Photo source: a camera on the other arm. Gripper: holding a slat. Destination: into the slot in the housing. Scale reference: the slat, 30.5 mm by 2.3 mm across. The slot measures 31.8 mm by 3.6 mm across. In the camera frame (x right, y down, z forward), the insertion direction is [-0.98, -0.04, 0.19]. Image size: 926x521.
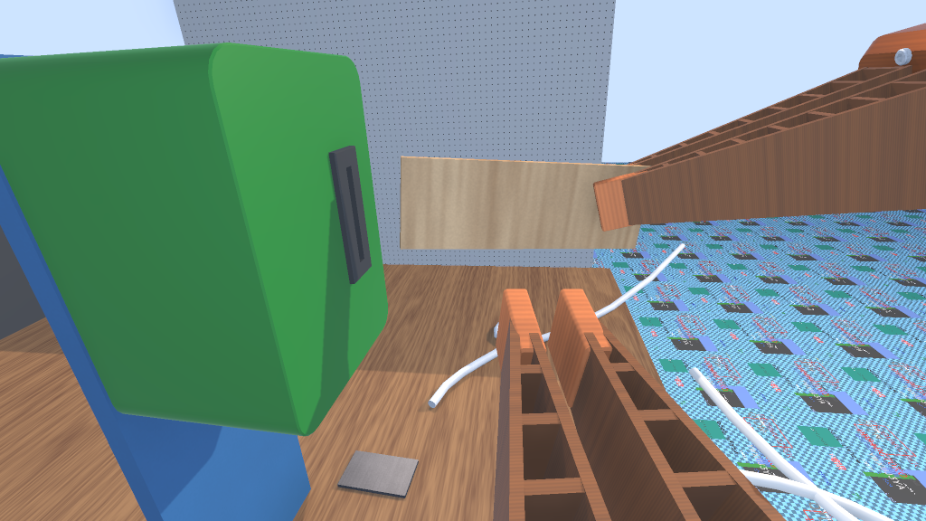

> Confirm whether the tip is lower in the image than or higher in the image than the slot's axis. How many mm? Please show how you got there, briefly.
Tip at [400, 204], slot at [355, 215]
Gap along the axis ≈ 14.5 mm
Pushed straight in, it lands at [358, 204]
Its miss has a component of 11.9 px up in the image
Scale that way ≈ 3.06 px/mm
Offset = 11.9 / 3.06 = 3.9 mm
So: higher, 3.9 mm

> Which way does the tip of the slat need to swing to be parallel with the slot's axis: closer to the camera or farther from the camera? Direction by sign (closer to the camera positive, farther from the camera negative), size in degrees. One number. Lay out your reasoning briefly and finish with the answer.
If it were straight, the slat would be seen about 71° from end-on
It's seen about 93° from end-on
Its tail end leans 93 - 71 = 22° farther from the camera, so its tip points closer to the camera
So: -22

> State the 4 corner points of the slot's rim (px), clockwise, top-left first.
[346, 167], [351, 165], [364, 258], [360, 262]

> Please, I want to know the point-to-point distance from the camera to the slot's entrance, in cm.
14.2 cm

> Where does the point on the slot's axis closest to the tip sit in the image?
[398, 216]
